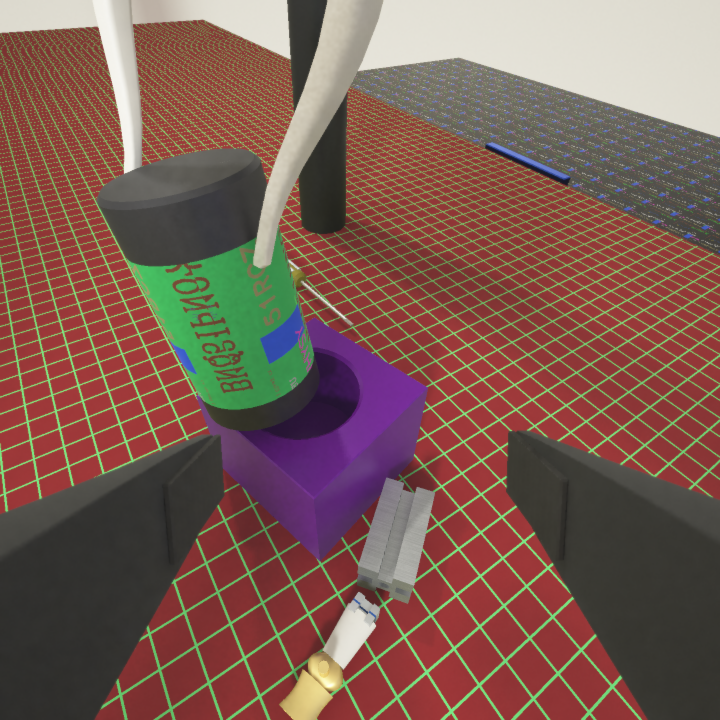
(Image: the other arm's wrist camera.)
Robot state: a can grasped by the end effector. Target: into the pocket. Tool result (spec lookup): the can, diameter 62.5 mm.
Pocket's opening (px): (302, 388)
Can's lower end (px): (264, 389)
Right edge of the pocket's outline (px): (358, 380)
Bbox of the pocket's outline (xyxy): [244, 349, 359, 436]
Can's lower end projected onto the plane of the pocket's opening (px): (266, 398)
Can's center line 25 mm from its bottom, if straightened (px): (258, 357)
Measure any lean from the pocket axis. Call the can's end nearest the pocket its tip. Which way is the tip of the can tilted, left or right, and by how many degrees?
Right, 8 degrees
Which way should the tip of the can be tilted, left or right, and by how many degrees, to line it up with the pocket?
Left, 8 degrees
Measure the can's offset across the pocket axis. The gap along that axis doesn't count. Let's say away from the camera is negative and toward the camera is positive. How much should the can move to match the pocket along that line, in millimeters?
-2.5 mm
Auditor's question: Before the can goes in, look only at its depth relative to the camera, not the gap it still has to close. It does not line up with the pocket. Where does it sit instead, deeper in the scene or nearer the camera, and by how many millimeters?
Nearer the camera, 2.5 mm
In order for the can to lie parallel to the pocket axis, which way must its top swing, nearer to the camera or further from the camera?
Nearer
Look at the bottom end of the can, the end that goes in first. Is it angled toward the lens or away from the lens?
toward
